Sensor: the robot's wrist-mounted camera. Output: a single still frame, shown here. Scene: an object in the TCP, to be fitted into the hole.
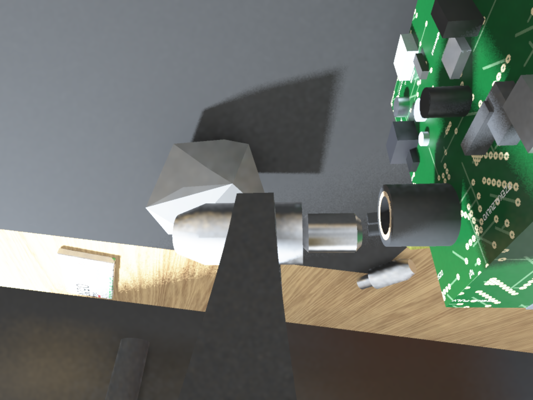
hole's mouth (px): (384, 215)
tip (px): (359, 232)
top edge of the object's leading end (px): (359, 218)
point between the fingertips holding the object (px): (261, 225)
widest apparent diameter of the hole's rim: 39 px
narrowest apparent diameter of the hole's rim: 10 px
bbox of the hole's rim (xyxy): [380, 196, 390, 234]
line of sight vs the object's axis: 80°
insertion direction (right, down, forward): [1.00, -0.02, -0.09]
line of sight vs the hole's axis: 76°
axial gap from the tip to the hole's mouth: 7 mm
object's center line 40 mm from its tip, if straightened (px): (198, 234)
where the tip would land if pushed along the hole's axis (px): (389, 232)

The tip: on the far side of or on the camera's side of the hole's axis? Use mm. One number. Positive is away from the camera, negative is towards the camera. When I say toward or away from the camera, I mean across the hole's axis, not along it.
-4

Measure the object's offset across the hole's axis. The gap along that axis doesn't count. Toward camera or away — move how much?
4 mm away from the camera.

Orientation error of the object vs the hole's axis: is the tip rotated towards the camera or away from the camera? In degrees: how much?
0°

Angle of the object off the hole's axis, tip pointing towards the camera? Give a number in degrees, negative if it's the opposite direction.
0
